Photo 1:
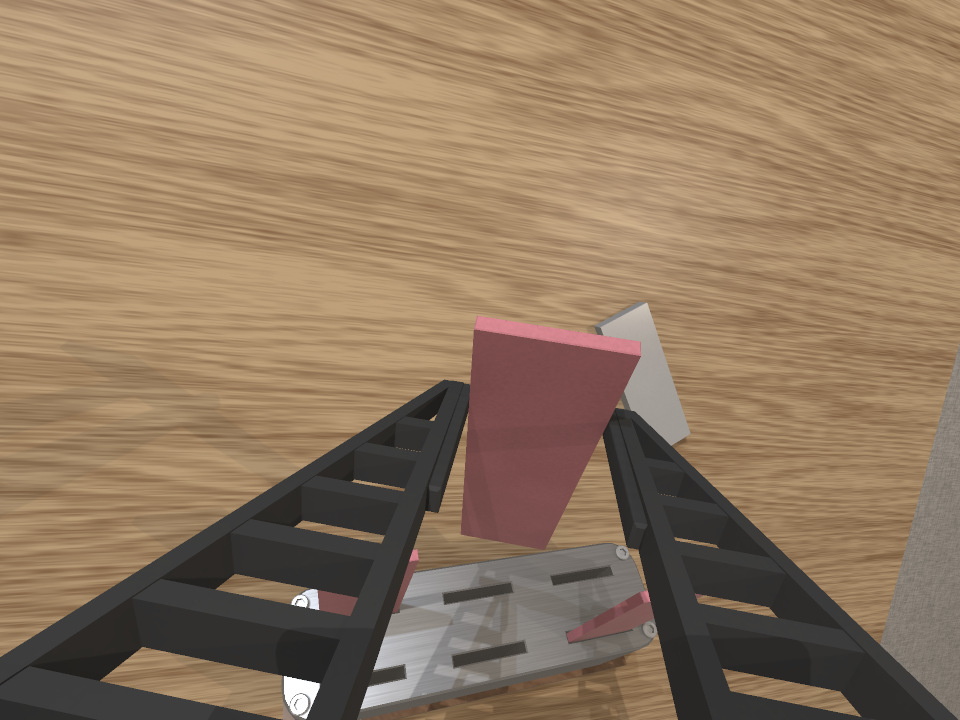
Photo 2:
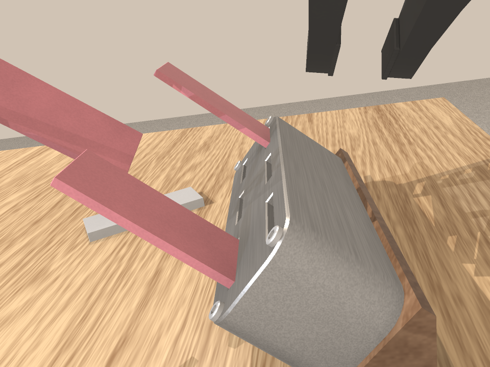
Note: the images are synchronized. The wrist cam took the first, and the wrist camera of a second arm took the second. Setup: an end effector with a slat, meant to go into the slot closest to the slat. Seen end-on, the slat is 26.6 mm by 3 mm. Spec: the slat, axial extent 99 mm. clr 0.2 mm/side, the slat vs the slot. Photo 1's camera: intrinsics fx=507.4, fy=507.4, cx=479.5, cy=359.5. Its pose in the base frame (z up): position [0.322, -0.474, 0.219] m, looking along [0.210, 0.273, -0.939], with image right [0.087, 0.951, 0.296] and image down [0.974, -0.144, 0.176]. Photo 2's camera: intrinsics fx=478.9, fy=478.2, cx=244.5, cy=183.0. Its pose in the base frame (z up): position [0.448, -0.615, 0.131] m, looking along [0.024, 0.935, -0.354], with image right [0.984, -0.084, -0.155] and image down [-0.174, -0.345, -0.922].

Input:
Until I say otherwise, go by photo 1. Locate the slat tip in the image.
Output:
[503, 537]
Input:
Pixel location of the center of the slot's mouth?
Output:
[478, 592]
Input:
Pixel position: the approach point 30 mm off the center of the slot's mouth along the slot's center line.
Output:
[498, 569]
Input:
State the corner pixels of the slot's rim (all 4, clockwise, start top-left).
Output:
[443, 593], [511, 582], [513, 591], [444, 603]
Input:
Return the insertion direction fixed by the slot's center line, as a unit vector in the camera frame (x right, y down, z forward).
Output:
[-0.22, 0.61, 0.76]
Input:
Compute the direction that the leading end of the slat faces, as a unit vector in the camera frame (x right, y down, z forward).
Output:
[-0.05, 0.61, 0.79]
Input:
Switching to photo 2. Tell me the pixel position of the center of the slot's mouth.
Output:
[239, 206]
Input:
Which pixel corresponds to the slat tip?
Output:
[133, 157]
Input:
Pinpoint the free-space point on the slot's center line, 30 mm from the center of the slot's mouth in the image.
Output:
[177, 168]
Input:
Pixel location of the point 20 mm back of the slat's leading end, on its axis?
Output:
[85, 133]
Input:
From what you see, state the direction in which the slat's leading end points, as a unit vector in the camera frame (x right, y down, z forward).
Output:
[0.83, 0.44, 0.32]
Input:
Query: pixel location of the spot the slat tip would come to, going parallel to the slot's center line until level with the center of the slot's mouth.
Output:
[233, 217]
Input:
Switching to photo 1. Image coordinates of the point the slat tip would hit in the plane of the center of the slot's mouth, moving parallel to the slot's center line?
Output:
[472, 579]
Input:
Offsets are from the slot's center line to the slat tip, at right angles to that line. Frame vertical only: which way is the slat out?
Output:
Toward the top
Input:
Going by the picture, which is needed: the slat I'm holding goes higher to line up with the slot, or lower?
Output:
lower
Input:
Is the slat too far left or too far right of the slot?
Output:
left
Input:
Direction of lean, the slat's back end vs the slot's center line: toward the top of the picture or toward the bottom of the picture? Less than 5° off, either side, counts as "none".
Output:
none
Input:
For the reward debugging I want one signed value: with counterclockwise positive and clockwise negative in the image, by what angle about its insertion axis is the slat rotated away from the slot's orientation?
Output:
-21°
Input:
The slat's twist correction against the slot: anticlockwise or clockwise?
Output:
The twist correction is anticlockwise.
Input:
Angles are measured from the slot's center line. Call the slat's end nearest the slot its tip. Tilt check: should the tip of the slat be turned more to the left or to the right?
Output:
left
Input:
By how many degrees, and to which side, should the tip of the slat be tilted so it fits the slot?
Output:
10° to the left
